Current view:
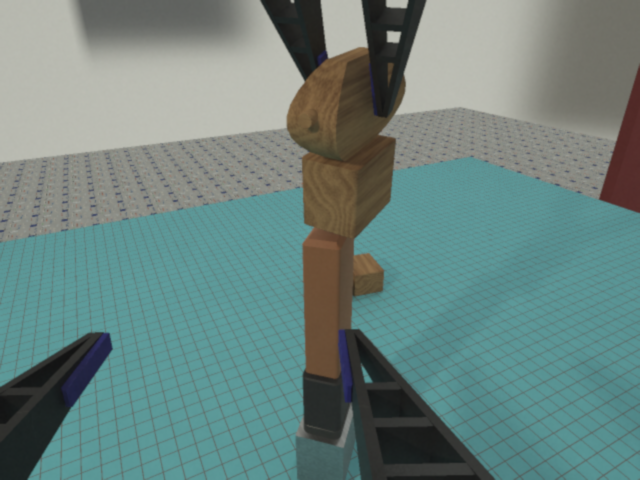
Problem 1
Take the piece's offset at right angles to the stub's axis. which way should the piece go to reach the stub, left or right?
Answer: left
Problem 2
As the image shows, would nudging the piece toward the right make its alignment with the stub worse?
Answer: Yes
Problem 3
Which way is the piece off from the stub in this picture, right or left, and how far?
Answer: Right, 7.0 mm
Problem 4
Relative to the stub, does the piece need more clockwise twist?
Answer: No.
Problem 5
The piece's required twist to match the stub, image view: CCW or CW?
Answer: CCW
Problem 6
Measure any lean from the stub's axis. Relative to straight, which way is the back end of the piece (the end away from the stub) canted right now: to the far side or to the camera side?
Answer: Camera side
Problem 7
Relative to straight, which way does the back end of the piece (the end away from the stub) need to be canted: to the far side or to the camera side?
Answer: Far side
